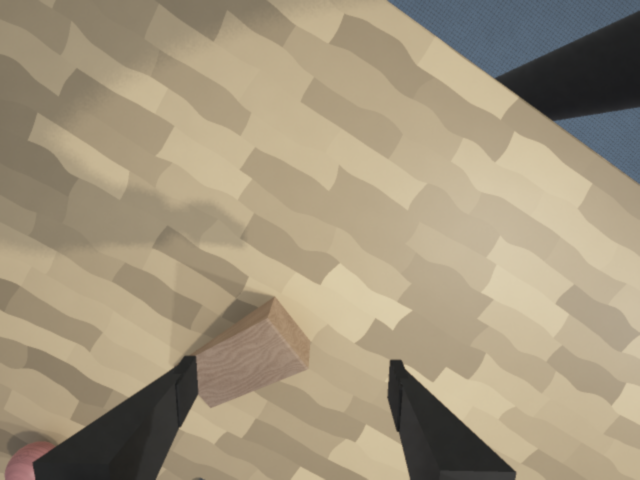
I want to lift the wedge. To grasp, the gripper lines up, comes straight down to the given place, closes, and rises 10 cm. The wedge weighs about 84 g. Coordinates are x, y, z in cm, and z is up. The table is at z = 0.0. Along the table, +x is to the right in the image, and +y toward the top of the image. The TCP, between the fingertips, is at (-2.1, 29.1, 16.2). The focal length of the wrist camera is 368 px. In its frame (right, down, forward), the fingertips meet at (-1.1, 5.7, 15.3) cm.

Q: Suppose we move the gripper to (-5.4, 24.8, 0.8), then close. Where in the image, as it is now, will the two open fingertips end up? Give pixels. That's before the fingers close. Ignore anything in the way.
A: (222, 316) and (315, 318)

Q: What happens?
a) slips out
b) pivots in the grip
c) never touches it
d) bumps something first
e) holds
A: a

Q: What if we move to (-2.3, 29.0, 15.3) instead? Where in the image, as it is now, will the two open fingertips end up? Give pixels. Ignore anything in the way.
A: (199, 366) and (379, 370)

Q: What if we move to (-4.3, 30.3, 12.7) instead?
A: (175, 312) and (333, 315)

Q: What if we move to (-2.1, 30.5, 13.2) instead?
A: (215, 314) and (378, 318)

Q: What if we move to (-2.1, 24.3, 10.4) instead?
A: (235, 392) and (367, 394)
